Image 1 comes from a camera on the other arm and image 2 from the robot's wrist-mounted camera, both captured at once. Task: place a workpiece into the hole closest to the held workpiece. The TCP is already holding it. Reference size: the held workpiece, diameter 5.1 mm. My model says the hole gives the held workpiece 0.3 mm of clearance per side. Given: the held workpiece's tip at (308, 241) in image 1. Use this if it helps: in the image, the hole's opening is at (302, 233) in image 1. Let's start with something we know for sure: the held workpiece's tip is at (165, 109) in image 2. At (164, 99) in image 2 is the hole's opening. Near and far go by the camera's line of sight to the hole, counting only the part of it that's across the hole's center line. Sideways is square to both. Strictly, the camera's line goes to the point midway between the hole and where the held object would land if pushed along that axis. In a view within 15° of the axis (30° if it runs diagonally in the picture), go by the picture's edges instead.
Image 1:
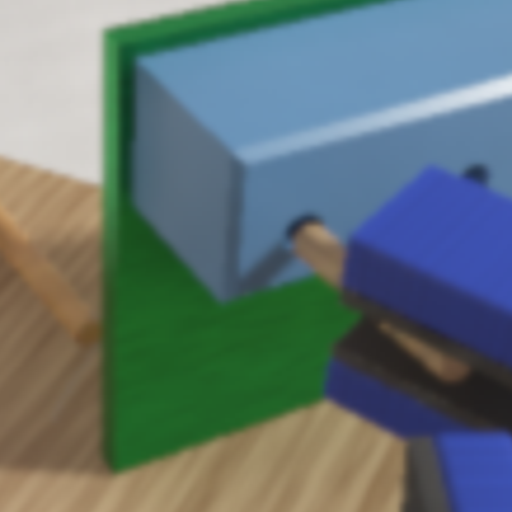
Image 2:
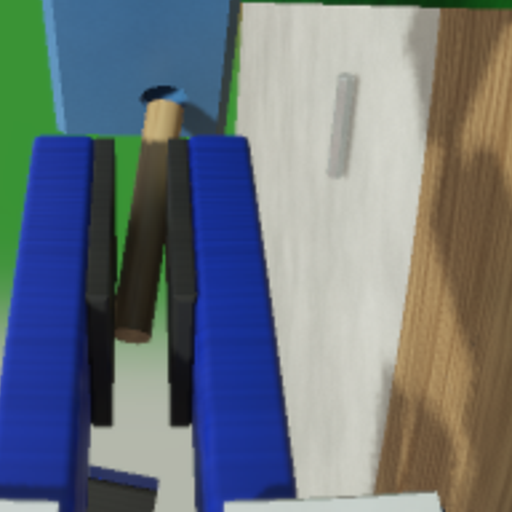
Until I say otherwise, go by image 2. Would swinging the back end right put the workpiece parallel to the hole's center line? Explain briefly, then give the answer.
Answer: Tip at (165, 109)
30 mm back along its center line: (134, 311)
If it were straight, that would be at (159, 312)
The difference has a component of 25.1 px left
At about 8.02 px/mm, that's 25.1 / 8.02 = 3.1 mm
Its back end leans asin(3.1 / 30) = 6° that way, so its tip points right
Answer: Yes

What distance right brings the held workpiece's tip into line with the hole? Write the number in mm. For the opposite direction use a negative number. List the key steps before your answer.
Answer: Tip at (165, 109), hole at (164, 99)
Gap along the axis ≈ 1.7 mm
Pushed straight in, it lands at (165, 99)
Its miss has a component of 1.1 px right
Scale that way ≈ 7.18 px/mm
Offset = 1.1 / 7.18 = 0.2 mm
Answer: -0.2
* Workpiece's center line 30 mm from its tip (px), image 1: (440, 348)
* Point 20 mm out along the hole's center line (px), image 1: (385, 314)
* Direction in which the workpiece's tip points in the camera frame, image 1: [-0.48, -0.45, 0.75]
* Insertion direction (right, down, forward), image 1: [-0.48, -0.53, 0.70]
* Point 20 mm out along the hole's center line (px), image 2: (160, 229)
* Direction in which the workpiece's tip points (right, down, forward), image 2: [0.14, -0.78, 0.60]
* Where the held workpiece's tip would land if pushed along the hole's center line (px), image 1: (302, 234)

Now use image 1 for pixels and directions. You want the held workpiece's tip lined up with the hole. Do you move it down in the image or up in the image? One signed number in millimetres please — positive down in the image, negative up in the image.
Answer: -0.2

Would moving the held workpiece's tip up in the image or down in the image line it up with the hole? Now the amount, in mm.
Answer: Up, 0.2 mm
